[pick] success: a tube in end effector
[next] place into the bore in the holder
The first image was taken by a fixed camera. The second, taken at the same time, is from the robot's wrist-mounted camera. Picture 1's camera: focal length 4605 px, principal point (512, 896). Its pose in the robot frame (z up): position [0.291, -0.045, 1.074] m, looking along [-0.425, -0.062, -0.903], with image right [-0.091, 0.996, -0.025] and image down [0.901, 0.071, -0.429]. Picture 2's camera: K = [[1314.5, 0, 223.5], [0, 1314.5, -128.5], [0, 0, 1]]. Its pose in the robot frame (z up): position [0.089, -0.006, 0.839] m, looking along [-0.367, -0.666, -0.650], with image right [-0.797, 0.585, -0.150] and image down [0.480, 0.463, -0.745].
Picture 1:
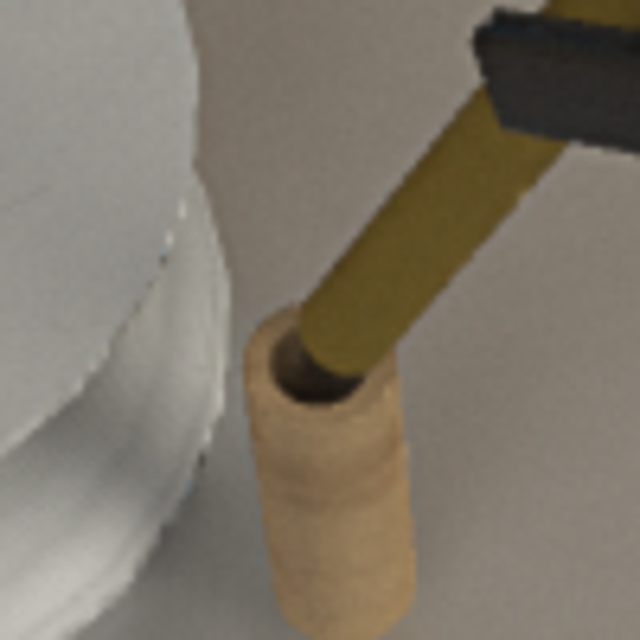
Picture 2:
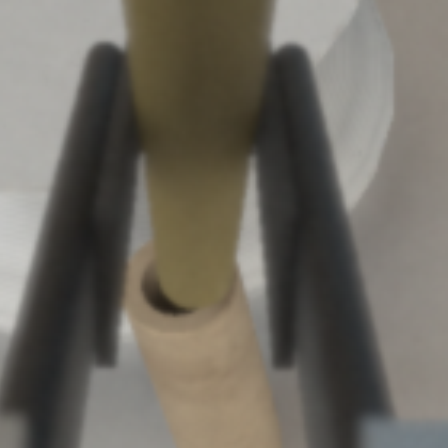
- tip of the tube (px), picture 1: (344, 329)
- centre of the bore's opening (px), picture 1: (319, 363)
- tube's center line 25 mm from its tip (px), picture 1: (435, 221)
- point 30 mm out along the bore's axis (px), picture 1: (298, 186)
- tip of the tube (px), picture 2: (195, 268)
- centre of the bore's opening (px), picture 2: (179, 280)
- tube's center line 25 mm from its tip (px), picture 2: (196, 223)
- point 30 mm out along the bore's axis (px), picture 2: (132, 129)
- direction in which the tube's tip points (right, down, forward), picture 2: [-0.02, 0.46, 0.89]
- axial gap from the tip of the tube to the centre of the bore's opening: 0.40 cm
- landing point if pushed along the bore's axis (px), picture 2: (201, 286)
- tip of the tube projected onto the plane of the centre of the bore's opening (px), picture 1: (346, 351)
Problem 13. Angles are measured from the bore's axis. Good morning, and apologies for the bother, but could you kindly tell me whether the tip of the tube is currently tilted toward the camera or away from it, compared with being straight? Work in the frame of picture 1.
Away
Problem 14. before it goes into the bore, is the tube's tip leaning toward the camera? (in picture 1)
no
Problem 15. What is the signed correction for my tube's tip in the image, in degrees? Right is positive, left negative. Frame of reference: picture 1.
22°
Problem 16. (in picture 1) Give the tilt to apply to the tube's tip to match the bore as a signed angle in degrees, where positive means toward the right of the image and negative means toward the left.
+22°
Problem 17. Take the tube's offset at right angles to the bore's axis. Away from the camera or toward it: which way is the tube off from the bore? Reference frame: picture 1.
away
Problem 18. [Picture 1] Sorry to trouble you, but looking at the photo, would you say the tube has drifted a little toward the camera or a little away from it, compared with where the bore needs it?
away
